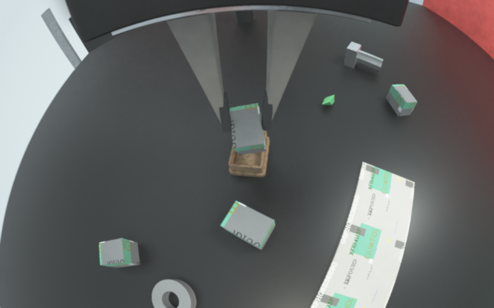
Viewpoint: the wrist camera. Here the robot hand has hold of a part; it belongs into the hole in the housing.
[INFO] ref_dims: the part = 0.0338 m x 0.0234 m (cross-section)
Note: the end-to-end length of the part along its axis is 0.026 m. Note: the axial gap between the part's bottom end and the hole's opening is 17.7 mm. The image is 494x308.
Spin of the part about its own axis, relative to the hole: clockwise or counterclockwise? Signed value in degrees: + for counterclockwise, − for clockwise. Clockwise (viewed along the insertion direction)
12
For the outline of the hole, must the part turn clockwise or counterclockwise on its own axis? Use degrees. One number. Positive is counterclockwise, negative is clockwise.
-12
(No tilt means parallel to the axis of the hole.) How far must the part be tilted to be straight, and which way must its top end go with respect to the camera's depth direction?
20 degrees, top end away from the camera
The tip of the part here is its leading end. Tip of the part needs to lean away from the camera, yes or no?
No
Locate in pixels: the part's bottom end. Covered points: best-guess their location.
[250, 134]
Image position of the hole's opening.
[248, 147]
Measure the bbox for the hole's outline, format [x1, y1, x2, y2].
[232, 132, 263, 164]
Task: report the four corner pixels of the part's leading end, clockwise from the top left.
[236, 119], [260, 115], [265, 150], [240, 154]
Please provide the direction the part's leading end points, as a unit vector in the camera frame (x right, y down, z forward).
[0.16, 0.20, 0.97]
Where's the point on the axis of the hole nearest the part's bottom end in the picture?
[245, 136]
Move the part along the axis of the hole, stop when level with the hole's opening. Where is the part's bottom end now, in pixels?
[253, 145]
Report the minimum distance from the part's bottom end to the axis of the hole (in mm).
5.0
